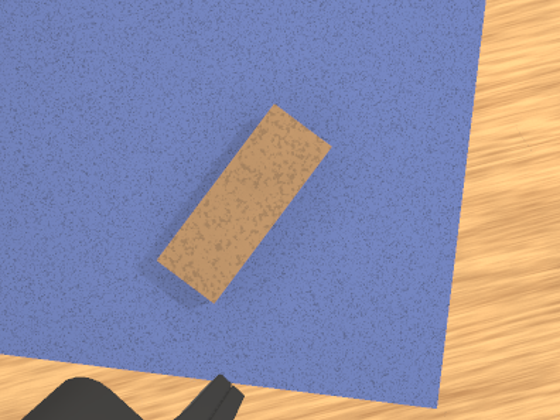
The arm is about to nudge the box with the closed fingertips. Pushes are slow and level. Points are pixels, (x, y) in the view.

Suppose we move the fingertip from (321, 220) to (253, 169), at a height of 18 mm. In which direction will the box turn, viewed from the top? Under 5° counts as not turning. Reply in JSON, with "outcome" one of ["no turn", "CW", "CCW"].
{"outcome": "CCW"}
